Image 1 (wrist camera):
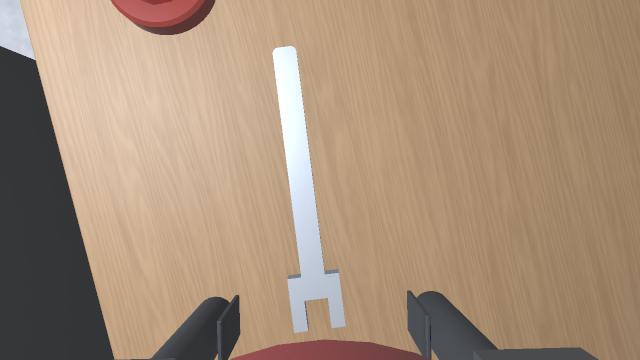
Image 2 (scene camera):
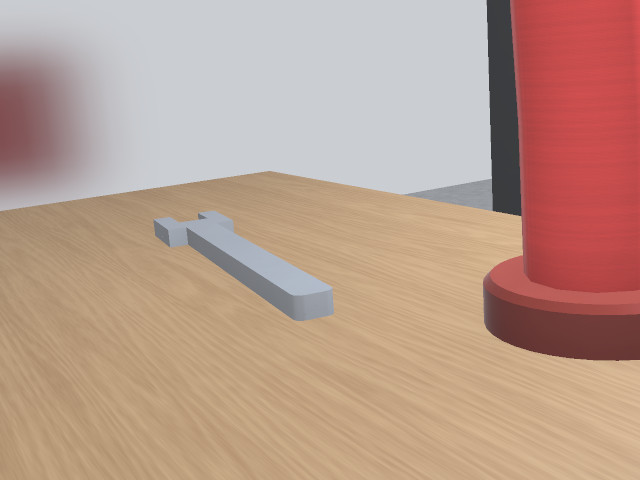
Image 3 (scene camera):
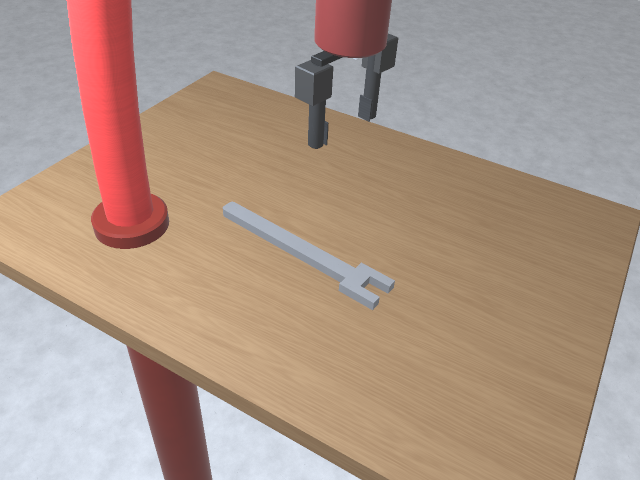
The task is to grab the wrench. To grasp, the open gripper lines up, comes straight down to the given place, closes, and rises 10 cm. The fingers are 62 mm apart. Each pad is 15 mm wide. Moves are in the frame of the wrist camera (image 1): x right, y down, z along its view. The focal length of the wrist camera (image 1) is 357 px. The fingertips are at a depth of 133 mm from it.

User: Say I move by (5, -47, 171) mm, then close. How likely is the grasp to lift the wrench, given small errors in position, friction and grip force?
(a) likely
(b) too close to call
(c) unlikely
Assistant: b

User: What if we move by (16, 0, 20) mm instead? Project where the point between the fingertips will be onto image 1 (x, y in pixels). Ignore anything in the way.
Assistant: (361, 294)

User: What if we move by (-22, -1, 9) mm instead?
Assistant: (266, 301)
